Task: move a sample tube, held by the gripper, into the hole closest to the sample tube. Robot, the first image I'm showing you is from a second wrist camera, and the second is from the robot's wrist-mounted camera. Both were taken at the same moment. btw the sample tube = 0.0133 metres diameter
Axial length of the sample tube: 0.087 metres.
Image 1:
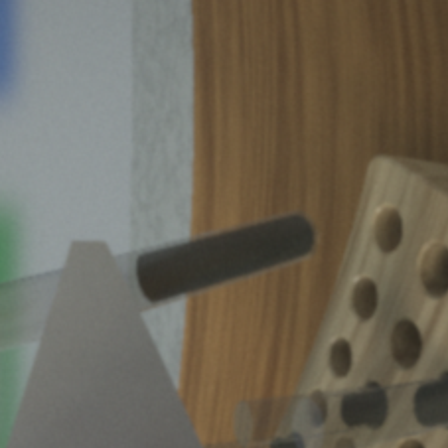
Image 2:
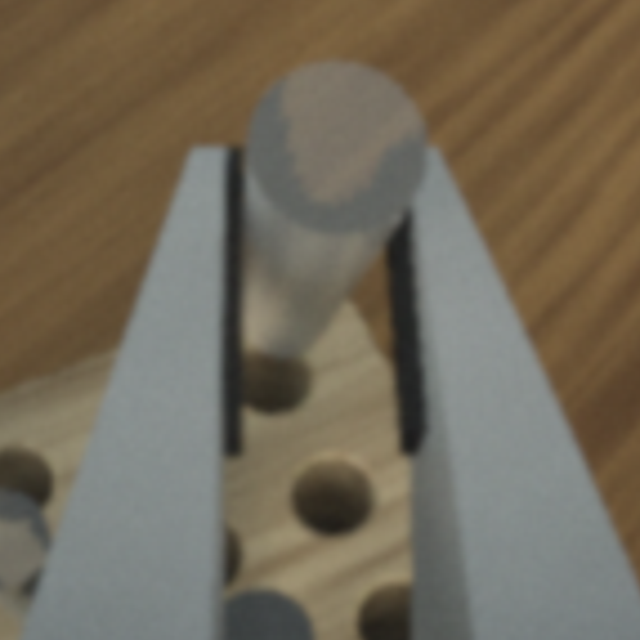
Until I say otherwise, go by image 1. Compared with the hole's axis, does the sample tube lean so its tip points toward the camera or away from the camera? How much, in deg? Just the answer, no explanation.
away, 13 deg

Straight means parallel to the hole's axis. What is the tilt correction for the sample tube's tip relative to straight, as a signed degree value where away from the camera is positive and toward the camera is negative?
-13°

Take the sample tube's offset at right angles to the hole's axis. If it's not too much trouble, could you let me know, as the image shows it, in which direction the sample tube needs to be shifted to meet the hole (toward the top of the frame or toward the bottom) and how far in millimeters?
Toward the top of the frame, 2.1 mm

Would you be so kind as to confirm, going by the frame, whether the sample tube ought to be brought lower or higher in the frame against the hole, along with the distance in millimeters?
Higher, 2.1 mm

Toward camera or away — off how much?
4.5 mm toward the camera.

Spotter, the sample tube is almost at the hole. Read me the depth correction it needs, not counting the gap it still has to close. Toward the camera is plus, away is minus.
-4.5 mm

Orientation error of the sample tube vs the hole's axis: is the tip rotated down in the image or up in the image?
up
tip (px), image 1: (302, 233)
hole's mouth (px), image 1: (386, 229)
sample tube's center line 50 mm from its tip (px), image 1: (142, 280)
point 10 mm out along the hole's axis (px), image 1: (362, 228)
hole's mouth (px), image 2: (271, 376)
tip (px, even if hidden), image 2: (285, 314)
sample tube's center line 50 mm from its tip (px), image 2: (306, 248)
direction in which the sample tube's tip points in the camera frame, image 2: [-0.02, 0.32, 0.95]
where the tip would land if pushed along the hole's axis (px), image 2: (283, 400)
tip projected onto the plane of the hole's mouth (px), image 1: (395, 236)

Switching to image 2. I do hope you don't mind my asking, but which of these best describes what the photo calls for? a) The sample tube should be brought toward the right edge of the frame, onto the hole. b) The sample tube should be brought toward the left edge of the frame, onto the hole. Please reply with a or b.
b

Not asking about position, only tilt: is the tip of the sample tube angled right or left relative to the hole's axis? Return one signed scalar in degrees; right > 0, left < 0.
-2

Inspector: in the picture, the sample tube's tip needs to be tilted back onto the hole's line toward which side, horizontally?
Right
